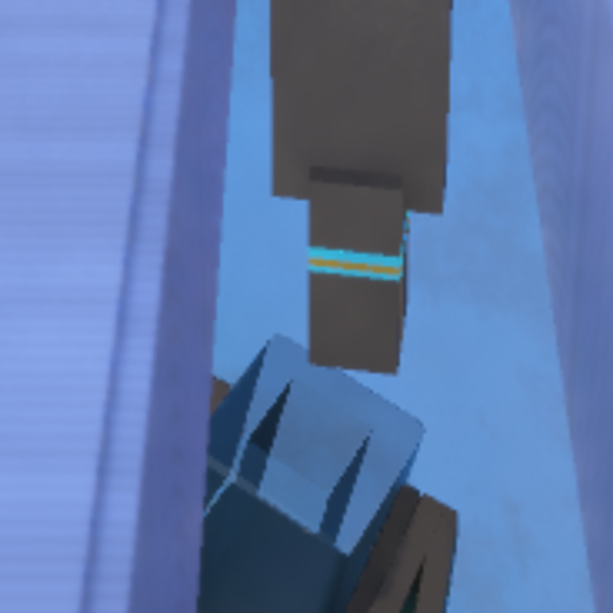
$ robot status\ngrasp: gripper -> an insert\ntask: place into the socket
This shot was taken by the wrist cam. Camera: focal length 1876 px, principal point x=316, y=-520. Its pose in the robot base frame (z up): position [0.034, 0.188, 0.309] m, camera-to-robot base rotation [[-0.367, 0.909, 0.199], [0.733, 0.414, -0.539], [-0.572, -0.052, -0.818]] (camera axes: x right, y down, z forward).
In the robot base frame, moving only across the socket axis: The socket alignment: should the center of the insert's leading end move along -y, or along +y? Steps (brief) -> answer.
Move right ≈ -1.1 mm, along [-0.11, 0.90, -0.43]
Move farther from the camera ≈ -5.7 mm, along [-0.21, -0.44, -0.87]
y: -1.1 × 0.9 + -5.7 × -0.44 = 1.5 mm
Final answer: +y

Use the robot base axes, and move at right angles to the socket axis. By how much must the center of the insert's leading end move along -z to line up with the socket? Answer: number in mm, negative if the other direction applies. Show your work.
Move right ≈ -1.1 mm, along [-0.11, 0.90, -0.43]
Move farther from the camera ≈ -5.7 mm, along [-0.21, -0.44, -0.87]
z: -1.1 × -0.43 + -5.7 × -0.87 = 5.4 mm
Final answer: -5.4

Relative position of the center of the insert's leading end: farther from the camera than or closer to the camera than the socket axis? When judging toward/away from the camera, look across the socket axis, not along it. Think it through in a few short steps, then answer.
Tip at x=358, y=336, socket at x=311, y=433
Gap along the axis ≈ 4.0 mm
Pushed straight in, it lands at x=346, y=376
Its miss has a component of 66.5 px farther from the camera
Scale that way ≈ 11.67 px/mm
Offset = 66.5 / 11.67 = 5.7 mm
Final answer: farther

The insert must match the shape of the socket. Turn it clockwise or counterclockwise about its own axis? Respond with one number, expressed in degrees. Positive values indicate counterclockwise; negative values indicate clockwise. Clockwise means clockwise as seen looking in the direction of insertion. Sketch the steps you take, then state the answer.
Across its tip, its midline runs from x=315, y=331 to x=402, y=341
Matched to the socket, that would run from x=320, y=319 to x=398, y=353
So it's rolled about 20° counterclockwise
Final answer: -20

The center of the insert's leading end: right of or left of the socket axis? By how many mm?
1.1 mm right

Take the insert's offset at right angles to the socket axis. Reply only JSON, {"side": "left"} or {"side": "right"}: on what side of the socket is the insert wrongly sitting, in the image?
{"side": "right"}

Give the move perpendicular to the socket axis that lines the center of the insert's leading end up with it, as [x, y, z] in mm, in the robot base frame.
[1.3, 1.5, 5.4]

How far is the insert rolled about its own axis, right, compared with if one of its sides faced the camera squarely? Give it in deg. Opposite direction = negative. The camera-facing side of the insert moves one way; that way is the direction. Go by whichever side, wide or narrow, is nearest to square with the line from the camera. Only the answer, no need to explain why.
-7

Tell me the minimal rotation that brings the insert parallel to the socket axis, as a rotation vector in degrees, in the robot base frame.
[-2, -8, -10]

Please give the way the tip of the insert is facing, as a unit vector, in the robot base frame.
[0.91, 0.17, -0.37]
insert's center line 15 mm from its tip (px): x=360, y=170
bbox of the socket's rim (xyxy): [247, 376, 373, 494]
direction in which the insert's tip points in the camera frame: [0.00, 0.92, 0.39]
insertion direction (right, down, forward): [-0.22, 0.89, 0.39]
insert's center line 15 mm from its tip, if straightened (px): x=409, y=176
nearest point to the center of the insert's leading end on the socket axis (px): x=323, y=392
